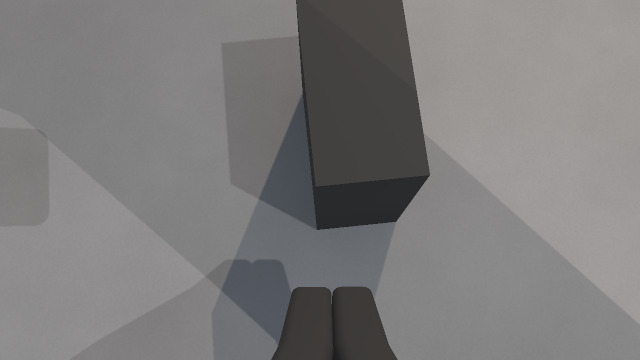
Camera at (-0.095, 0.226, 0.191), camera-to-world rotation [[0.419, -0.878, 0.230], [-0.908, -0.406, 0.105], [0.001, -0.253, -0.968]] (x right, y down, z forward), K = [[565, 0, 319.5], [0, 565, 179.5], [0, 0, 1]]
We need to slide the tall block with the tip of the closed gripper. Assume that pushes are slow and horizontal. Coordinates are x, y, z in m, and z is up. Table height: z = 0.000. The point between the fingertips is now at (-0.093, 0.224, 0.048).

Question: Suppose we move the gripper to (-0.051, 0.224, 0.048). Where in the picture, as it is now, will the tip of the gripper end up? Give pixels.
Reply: (396, 173)

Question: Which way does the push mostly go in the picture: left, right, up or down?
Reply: up

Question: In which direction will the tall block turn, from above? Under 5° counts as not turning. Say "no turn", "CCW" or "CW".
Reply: CCW

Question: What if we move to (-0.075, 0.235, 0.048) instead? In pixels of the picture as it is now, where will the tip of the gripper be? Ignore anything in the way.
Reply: (322, 238)

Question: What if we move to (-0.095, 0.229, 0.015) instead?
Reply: (312, 321)
